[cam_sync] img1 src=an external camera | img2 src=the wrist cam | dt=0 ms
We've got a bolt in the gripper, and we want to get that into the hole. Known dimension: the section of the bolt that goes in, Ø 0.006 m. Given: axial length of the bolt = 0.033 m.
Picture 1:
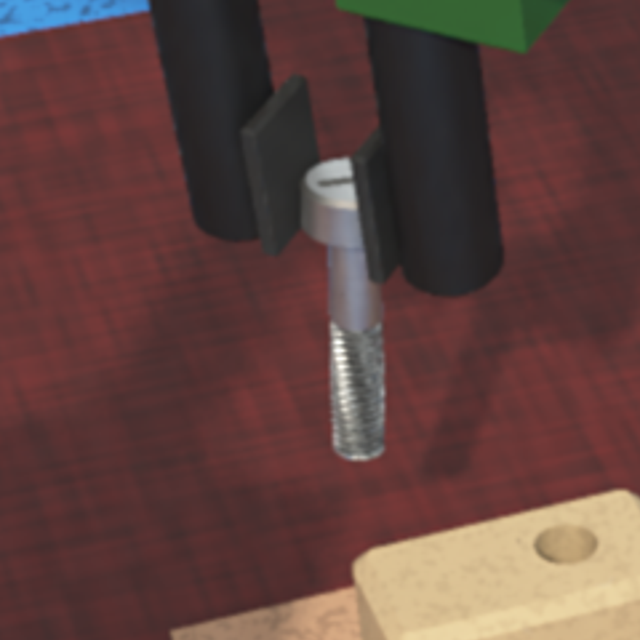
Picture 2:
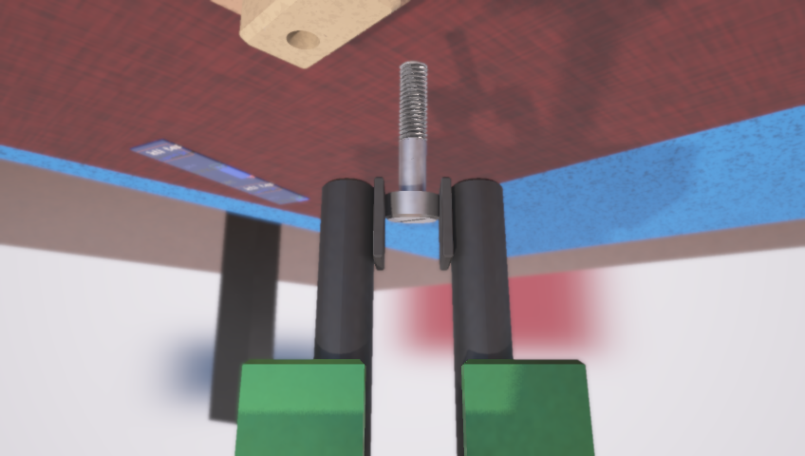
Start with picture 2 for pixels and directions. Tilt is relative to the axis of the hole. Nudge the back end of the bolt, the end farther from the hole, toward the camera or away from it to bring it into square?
Toward the camera
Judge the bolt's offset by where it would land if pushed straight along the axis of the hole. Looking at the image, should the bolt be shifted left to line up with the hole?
Yes
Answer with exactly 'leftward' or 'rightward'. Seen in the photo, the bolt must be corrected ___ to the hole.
leftward
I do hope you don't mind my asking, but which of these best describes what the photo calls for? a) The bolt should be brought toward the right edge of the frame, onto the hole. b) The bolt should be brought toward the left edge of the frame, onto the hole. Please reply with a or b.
b
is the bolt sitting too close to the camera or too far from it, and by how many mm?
too close to the camera, 5 mm
